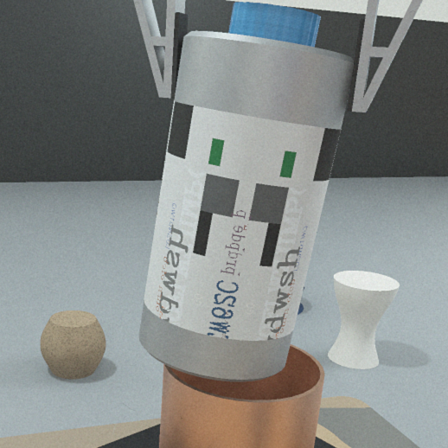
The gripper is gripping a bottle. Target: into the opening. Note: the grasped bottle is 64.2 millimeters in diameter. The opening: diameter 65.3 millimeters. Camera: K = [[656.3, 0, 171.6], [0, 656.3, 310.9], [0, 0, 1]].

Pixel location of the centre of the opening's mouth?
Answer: (243, 363)

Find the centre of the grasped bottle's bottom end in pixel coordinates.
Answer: (211, 350)

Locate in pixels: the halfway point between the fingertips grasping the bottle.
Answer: (260, 103)

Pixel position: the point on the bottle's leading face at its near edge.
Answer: (207, 378)

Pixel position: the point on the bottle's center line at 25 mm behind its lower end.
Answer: (221, 295)

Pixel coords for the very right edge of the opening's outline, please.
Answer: (319, 371)

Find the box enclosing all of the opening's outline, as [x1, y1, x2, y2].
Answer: [168, 334, 320, 400]

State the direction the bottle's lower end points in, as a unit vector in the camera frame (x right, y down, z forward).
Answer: [-0.16, 0.93, 0.33]

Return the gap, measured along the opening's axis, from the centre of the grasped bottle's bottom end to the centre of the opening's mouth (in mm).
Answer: 4.3

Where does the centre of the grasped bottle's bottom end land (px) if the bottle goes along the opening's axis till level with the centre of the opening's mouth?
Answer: (210, 359)

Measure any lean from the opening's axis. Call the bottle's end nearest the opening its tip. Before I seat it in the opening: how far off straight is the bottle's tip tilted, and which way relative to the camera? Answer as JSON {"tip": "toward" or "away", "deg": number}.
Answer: {"tip": "toward", "deg": 2.0}

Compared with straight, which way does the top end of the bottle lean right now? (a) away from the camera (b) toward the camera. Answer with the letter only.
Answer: a

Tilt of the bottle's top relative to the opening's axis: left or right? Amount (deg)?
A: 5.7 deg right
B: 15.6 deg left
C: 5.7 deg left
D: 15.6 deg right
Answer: A
